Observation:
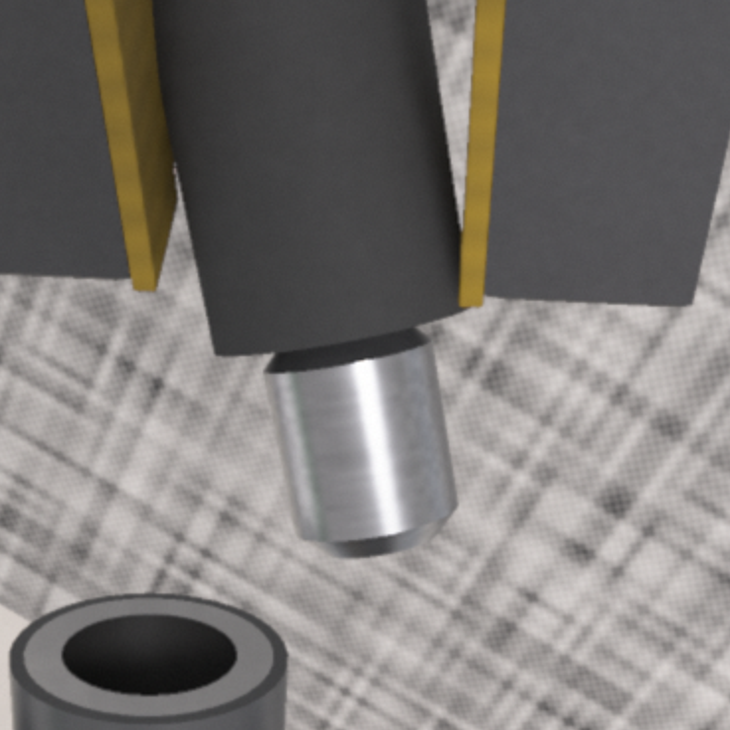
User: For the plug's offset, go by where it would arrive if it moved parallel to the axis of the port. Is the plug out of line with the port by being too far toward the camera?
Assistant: No

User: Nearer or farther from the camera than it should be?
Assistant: farther

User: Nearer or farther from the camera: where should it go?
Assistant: nearer

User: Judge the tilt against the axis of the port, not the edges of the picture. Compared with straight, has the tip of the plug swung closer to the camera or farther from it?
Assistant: closer

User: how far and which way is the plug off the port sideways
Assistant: 15.0 mm right

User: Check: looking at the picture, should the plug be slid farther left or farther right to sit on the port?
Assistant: Farther left

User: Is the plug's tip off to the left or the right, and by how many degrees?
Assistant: The right, 13°

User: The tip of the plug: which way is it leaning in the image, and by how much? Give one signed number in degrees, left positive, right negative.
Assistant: -13°
